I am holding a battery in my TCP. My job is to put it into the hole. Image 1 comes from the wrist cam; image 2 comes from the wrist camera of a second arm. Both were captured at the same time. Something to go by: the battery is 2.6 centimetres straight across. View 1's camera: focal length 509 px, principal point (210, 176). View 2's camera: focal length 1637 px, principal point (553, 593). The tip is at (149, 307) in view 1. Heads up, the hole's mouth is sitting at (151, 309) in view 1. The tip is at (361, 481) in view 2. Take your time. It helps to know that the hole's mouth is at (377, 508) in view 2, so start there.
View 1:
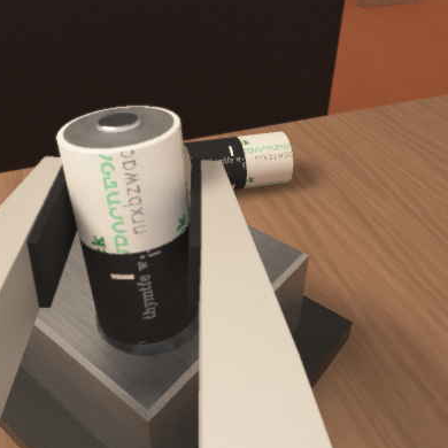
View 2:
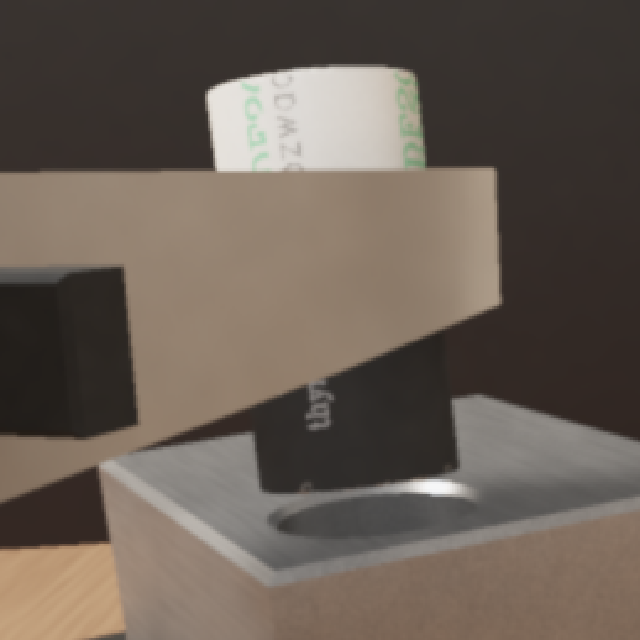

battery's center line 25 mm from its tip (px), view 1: (135, 225)
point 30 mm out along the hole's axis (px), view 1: (143, 221)
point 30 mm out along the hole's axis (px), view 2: (351, 280)
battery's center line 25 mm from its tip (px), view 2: (337, 286)
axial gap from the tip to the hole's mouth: 4.6 mm
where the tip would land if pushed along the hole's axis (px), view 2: (365, 514)
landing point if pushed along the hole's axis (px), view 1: (150, 319)

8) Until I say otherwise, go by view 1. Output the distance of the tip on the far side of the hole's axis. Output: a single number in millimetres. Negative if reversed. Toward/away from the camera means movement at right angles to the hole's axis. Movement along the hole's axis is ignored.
-3.4

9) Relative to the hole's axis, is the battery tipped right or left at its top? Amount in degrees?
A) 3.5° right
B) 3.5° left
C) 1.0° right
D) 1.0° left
B

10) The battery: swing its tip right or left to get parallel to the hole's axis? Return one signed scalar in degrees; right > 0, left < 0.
-3.5

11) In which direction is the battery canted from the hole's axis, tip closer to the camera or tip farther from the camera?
closer

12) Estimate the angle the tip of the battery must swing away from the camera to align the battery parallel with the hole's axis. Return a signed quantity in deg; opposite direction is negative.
7.2
